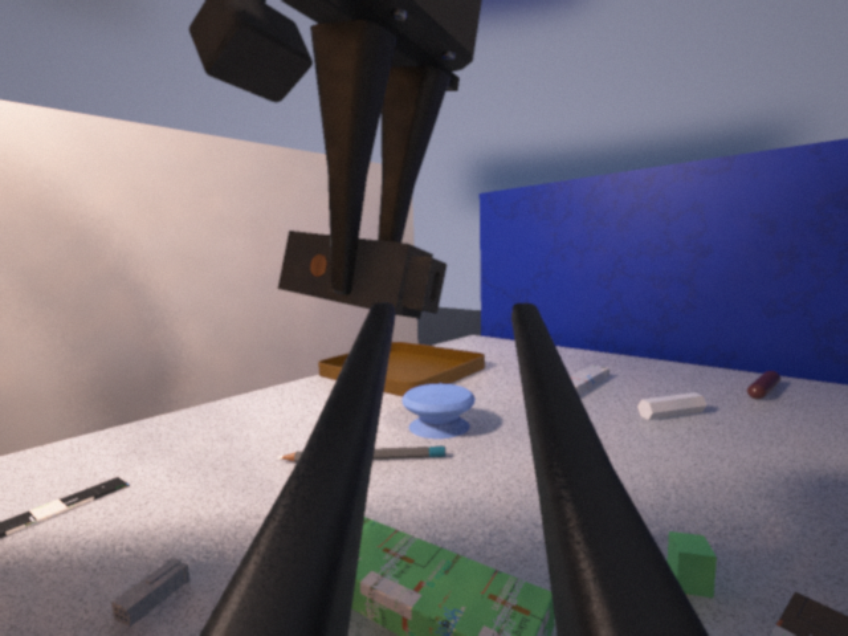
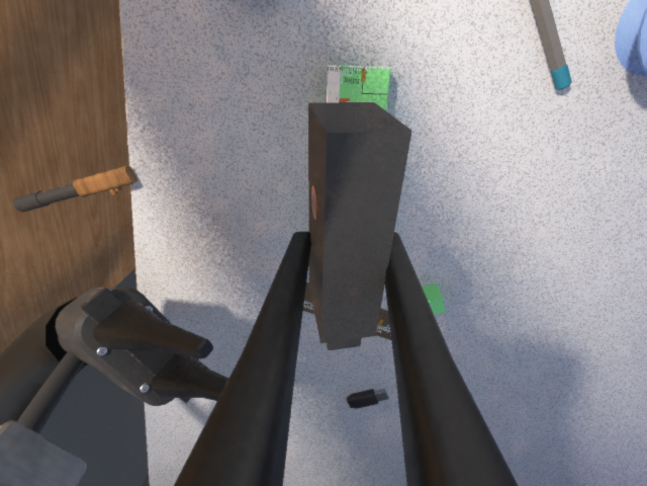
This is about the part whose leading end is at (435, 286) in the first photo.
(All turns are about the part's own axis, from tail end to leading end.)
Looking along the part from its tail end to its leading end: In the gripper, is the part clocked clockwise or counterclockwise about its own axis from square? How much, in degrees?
Counterclockwise, 13°
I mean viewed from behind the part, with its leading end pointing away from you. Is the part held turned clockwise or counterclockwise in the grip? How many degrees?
Counterclockwise, 13°
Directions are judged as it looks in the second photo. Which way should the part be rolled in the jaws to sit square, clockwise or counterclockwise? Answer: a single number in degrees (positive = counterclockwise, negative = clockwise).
-13
